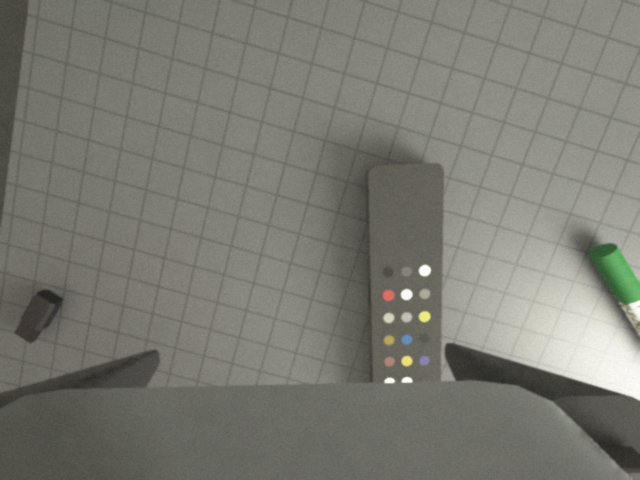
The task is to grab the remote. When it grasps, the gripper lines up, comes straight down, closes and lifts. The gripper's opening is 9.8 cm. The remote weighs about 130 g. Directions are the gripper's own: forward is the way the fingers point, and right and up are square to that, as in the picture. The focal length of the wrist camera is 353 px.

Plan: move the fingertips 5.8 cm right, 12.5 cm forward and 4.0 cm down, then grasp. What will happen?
It's held firmly, and lifts cleanly.

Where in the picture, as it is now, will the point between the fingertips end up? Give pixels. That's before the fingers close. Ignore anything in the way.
(397, 315)

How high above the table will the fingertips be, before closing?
0.7 cm

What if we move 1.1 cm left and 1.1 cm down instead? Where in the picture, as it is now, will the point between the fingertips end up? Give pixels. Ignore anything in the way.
(270, 384)

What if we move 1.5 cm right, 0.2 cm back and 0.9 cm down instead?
(345, 379)

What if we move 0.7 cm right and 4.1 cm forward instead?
(321, 308)

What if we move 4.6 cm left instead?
(167, 356)
